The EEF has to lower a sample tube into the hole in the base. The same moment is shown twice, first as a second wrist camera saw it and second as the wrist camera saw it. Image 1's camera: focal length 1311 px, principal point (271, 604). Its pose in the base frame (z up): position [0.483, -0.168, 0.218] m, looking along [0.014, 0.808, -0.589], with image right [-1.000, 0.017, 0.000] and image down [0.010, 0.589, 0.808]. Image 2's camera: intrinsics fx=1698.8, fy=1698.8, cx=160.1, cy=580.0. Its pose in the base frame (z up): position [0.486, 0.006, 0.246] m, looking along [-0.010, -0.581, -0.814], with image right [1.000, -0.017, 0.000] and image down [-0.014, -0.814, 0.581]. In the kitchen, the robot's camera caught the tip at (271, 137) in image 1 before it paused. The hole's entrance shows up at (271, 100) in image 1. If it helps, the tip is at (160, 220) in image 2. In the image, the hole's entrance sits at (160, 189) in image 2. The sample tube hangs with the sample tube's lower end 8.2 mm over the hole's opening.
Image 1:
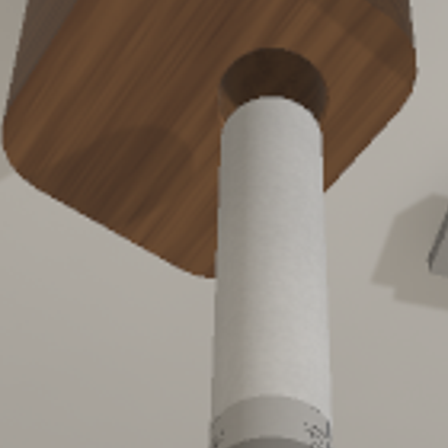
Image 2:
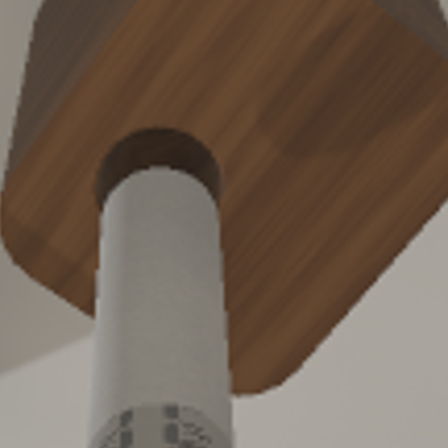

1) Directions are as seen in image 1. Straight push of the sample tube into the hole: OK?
Yes. It's lined up and straight, so slide it straight in.
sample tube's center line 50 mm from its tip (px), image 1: (271, 428)
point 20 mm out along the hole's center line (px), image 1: (271, 197)
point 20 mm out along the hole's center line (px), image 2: (160, 265)
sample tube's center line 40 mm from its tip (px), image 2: (160, 401)
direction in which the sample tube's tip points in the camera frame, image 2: [0.00, -0.58, 0.82]
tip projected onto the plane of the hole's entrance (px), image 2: (160, 190)
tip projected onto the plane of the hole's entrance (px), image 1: (271, 99)
